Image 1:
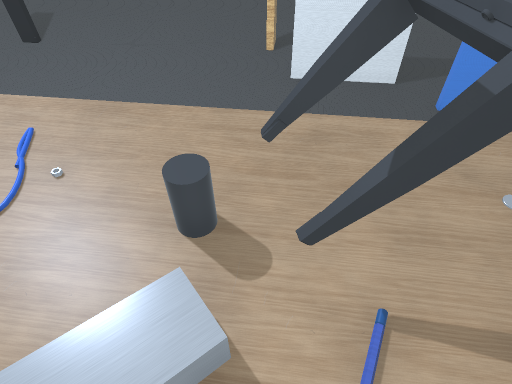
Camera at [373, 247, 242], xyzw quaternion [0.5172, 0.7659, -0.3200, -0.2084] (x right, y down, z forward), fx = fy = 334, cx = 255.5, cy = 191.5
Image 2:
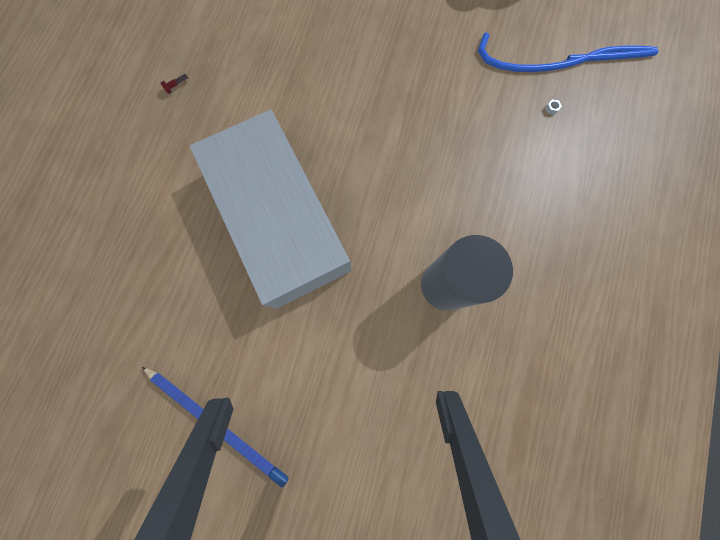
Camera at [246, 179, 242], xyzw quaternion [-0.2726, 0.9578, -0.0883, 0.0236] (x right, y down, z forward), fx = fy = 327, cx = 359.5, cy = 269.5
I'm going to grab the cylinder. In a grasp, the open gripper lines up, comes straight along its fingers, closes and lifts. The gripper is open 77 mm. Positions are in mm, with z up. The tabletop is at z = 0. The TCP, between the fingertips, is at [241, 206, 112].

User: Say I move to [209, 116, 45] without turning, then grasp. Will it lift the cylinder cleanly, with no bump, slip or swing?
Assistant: Yes

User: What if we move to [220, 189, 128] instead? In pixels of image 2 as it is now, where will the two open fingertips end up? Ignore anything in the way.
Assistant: [294, 399] and [525, 392]

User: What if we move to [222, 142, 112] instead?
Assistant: [363, 285] and [554, 280]
